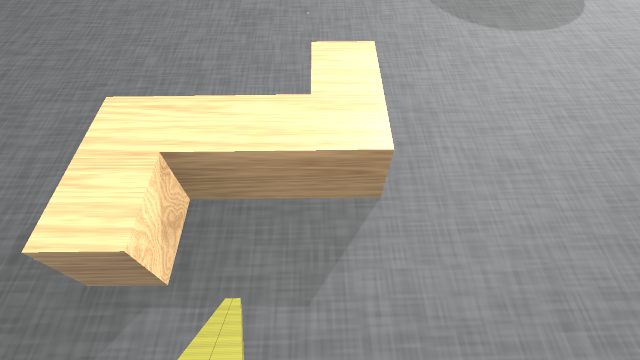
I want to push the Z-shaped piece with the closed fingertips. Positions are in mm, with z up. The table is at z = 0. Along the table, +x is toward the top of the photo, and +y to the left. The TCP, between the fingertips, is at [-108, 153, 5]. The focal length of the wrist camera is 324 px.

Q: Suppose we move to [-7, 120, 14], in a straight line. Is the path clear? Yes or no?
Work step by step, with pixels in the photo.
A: Path of the gripper's tip: [234, 303] to [326, 90]
Height above the table: 5 mm to 14 mm
After 48 mm, a finger hits the Z-shaped piece at [289, 183].
Answer: No

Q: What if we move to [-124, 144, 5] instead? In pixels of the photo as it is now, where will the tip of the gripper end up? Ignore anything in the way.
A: [257, 357]
